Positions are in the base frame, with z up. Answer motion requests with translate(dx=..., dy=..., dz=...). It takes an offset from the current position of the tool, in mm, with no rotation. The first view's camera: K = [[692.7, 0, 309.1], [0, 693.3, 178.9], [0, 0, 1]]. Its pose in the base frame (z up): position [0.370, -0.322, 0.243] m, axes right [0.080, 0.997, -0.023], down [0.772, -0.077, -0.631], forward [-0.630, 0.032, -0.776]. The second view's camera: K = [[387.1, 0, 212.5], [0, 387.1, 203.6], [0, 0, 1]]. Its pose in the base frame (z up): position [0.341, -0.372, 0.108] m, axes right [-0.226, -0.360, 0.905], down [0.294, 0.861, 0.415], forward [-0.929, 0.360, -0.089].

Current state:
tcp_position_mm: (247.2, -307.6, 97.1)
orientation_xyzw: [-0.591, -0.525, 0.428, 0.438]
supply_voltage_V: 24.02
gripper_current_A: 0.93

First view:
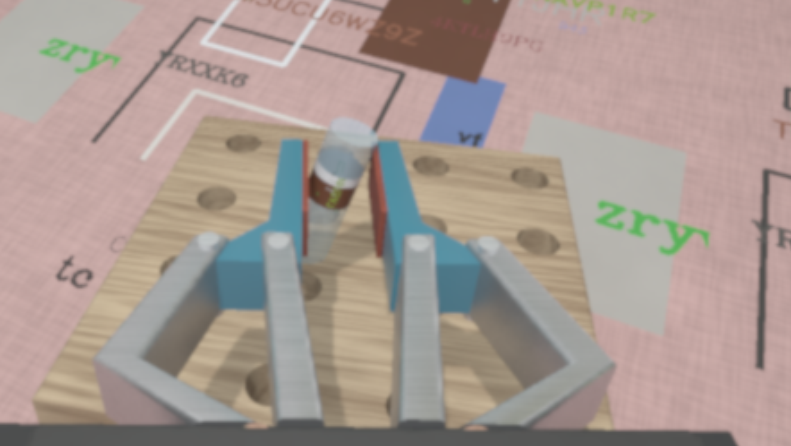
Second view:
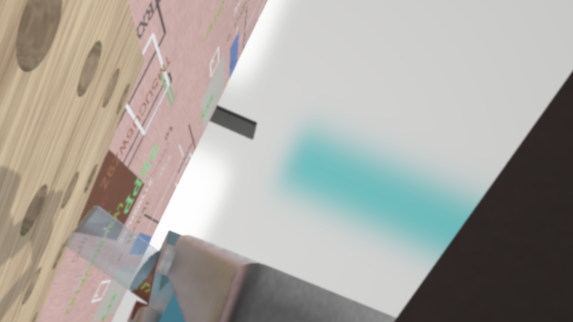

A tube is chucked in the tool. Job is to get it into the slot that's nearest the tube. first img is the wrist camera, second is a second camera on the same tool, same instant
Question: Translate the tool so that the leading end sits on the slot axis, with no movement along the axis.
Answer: translate(dx=4.5, dy=-1.8, dz=1.3)
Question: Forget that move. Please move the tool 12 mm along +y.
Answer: translate(dx=0.0, dy=12.0, dz=0.0)
